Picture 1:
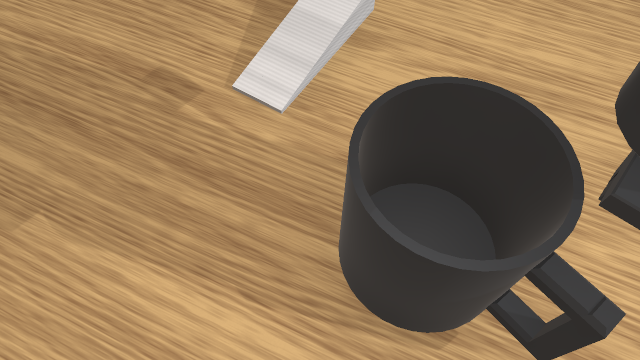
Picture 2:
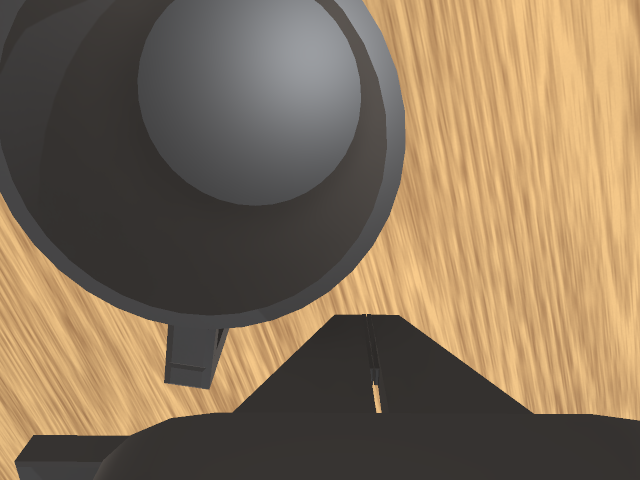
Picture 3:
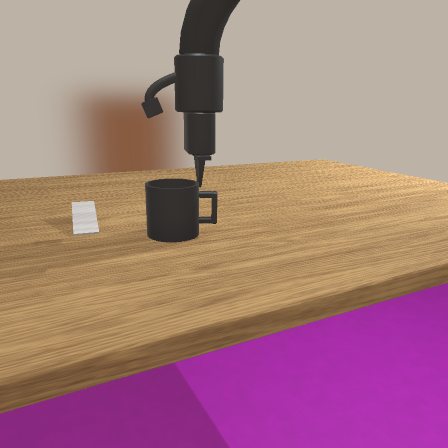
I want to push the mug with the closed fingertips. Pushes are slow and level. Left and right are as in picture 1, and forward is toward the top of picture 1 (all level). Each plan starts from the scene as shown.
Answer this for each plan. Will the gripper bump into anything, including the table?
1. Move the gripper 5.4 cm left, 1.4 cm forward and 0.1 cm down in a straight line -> Yes
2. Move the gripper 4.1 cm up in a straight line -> No
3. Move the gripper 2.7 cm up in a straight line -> No
